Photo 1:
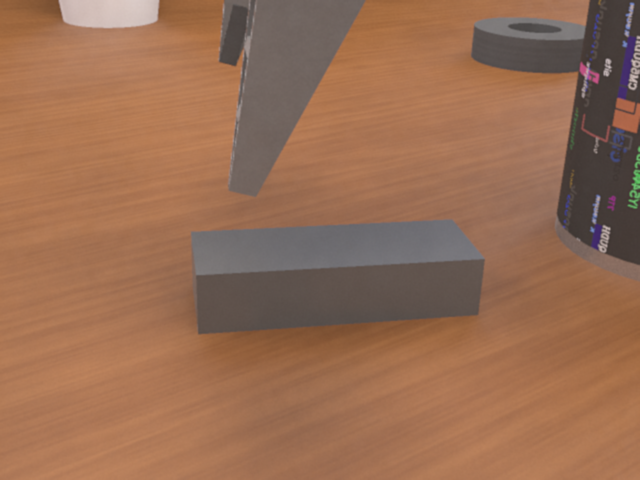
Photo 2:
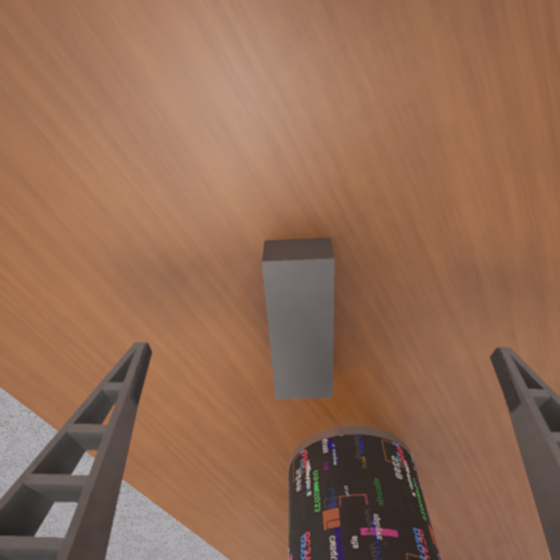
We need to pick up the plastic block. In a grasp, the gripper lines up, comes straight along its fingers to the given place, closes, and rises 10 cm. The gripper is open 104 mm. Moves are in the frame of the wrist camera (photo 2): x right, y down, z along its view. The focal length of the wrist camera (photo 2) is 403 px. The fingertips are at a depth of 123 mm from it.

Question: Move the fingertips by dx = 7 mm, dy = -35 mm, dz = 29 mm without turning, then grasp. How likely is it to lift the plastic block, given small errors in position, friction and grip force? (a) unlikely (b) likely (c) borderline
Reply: b
